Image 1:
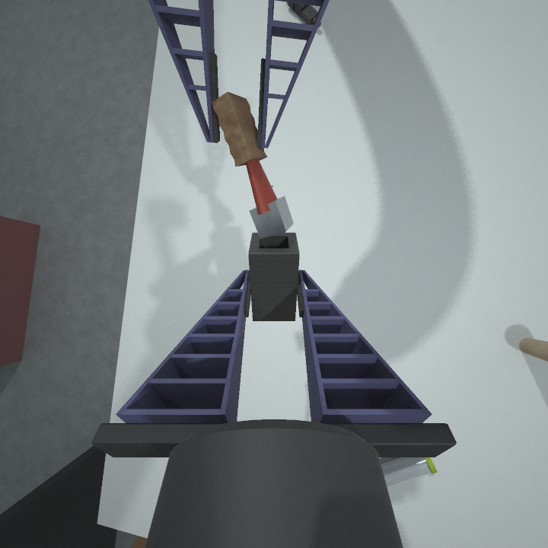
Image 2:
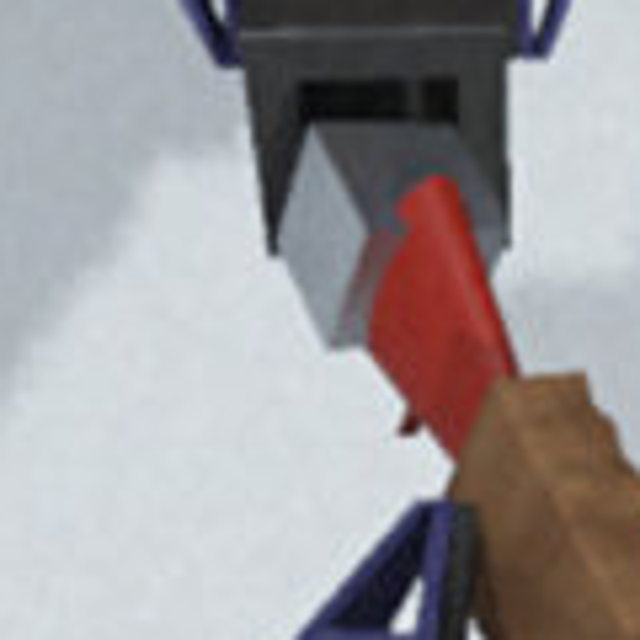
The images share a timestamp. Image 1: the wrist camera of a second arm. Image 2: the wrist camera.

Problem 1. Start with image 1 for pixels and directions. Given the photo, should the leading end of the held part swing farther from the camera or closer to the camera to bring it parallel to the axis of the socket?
Farther
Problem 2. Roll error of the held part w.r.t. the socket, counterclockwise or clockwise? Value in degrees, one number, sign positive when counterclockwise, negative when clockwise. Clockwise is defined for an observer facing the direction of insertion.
-18
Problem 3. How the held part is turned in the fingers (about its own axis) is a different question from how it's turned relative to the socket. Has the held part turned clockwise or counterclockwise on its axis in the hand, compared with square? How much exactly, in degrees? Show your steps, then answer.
Across its leading end, its midline runs from (266, 234) to (289, 227)
Square in the fingers, that would run from (265, 236) to (290, 226)
So it's rolled about 22° clockwise
Final answer: 22° clockwise
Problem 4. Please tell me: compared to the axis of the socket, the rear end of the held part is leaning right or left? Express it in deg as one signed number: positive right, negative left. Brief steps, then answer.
Leading end at (277, 231)
50 mm back along its center line: (240, 129)
If it were straight, that would be at (278, 119)
The difference has a component of 39.5 px left
At about 2.28 px/mm, that's 39.5 / 2.28 = 17.3 mm
Its rear end leans asin(17.3 / 50) = 20° that way, so its leading end points right
Final answer: -20
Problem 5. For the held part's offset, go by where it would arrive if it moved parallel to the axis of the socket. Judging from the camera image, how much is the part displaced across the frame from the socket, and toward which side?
1.9 mm toward the right
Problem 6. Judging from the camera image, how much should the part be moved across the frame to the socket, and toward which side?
1.9 mm toward the left
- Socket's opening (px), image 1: (273, 241)
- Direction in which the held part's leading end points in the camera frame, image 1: [0.34, 0.88, 0.33]
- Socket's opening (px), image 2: (382, 149)
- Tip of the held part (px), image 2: (361, 181)
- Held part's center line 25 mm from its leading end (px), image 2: (457, 364)
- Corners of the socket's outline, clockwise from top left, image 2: (295, 80), (457, 76), (463, 213), (310, 218)
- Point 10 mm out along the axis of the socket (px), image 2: (381, 204)
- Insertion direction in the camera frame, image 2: [-0.08, -0.69, 0.72]
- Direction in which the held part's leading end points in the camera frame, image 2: [-0.41, -0.76, 0.50]
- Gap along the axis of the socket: 6.2 mm
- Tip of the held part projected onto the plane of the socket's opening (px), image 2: (362, 147)
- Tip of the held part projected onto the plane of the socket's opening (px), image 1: (277, 242)
